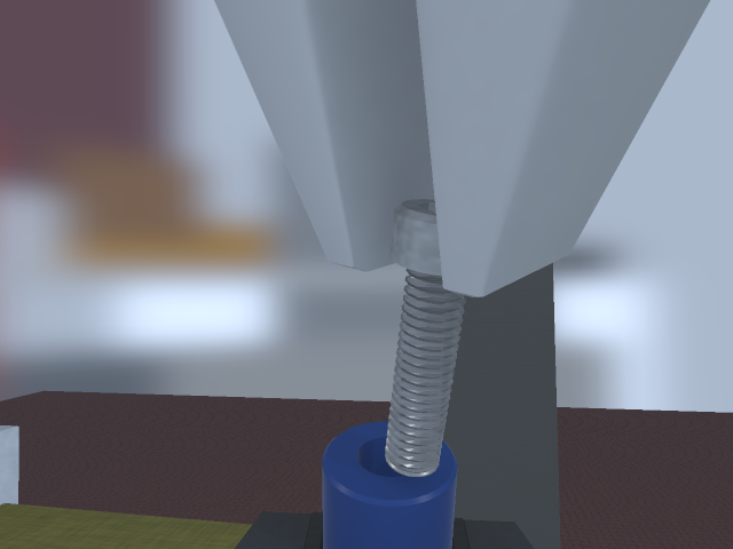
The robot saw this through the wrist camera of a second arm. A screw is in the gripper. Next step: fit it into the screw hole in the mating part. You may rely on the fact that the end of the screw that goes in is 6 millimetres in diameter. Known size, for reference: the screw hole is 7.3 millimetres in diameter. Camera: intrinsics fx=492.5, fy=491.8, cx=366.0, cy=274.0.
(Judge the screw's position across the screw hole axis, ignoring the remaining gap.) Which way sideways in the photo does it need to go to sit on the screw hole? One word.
left

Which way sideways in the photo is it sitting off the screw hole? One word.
right

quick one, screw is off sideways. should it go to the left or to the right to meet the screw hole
to the left

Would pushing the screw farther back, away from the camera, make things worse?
No

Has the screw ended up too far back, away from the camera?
No

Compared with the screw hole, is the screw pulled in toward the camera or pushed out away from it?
Pulled in

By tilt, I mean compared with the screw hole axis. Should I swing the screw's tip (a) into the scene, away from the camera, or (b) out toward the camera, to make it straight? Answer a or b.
b

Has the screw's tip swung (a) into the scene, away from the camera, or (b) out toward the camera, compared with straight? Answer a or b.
a

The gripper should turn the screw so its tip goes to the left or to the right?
So the tip goes to the right.
